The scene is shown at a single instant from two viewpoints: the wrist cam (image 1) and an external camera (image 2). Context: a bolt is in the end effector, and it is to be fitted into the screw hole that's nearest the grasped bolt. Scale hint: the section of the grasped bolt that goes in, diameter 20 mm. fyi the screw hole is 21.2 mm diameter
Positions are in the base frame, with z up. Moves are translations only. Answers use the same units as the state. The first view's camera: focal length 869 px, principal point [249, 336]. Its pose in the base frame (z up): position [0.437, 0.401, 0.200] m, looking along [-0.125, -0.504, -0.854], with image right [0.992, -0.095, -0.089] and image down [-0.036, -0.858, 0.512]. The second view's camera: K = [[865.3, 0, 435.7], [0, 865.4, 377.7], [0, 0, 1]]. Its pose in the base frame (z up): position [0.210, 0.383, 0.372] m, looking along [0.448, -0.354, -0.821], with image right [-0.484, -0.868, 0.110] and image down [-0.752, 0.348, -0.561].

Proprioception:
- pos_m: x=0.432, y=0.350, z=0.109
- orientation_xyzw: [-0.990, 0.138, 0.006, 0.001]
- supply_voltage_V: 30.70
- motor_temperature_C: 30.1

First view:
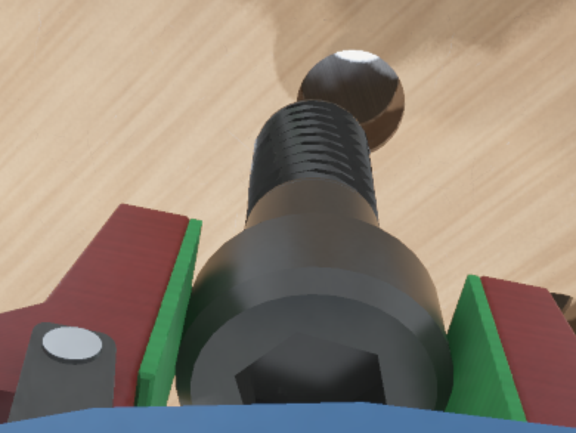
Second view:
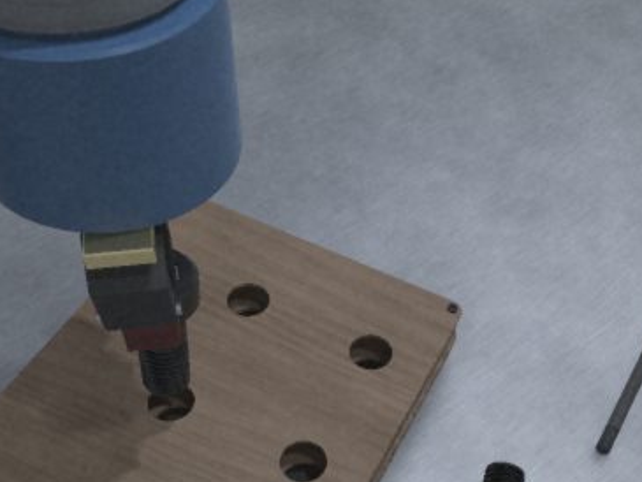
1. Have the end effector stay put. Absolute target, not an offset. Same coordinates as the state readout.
x=0.432, y=0.350, z=0.109
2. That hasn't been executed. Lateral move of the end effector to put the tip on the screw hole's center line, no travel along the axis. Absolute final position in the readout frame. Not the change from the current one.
x=0.439, y=0.350, z=0.109
